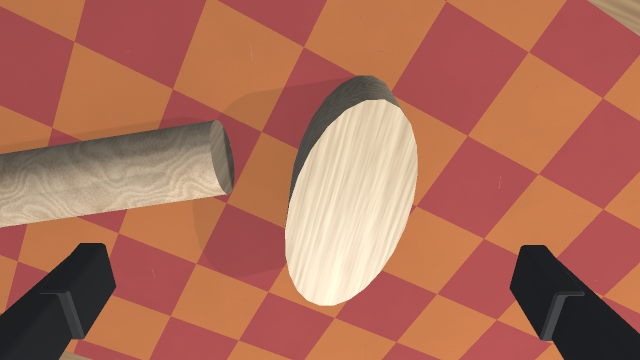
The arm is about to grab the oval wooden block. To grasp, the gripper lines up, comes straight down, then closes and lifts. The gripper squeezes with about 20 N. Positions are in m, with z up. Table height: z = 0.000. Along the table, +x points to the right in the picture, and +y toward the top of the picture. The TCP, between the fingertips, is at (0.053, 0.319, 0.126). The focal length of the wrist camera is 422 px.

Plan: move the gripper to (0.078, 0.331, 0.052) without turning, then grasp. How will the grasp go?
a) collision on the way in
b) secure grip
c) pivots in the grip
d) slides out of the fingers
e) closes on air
e
